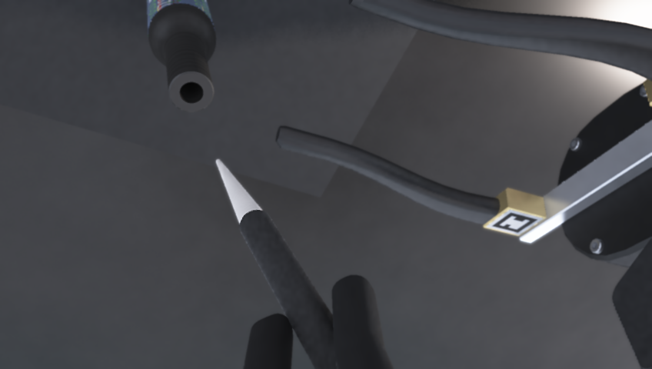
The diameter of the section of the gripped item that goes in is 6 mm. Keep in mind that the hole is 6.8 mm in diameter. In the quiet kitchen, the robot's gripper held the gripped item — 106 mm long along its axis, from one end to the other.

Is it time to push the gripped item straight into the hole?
No. Swing the gripped item's back end 9.6° to the left and 2.7° further from the camera, pivoting on its tip. Shift the gripped item 4 mm to the left and 5 mm nearer to the camera. Then guide it straight in.
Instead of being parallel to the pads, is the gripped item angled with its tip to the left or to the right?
Left
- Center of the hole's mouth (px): (191, 92)
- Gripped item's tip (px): (218, 161)
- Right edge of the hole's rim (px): (203, 91)
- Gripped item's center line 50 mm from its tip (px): (288, 280)
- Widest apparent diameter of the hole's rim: 24 px
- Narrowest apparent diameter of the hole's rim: 21 px
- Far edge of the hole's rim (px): (193, 103)
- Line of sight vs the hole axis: 25.4°
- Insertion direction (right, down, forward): [-0.25, -0.56, 0.79]
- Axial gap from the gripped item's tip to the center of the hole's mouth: 31 mm
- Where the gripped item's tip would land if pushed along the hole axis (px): (207, 107)
